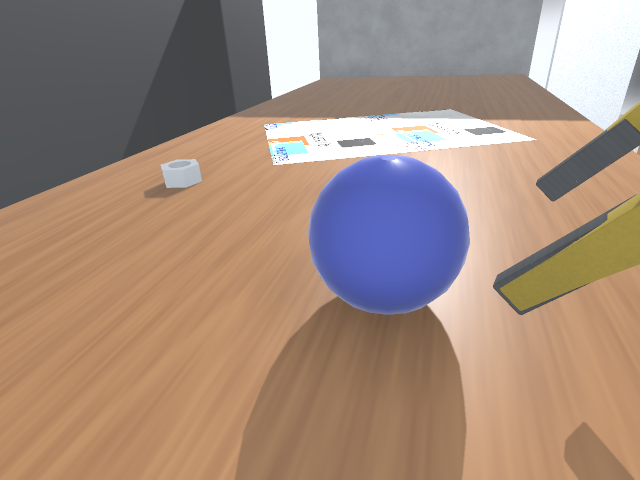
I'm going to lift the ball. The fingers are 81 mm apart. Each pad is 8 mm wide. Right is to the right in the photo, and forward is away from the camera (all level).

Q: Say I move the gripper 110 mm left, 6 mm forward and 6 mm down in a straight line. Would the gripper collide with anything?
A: Yes.
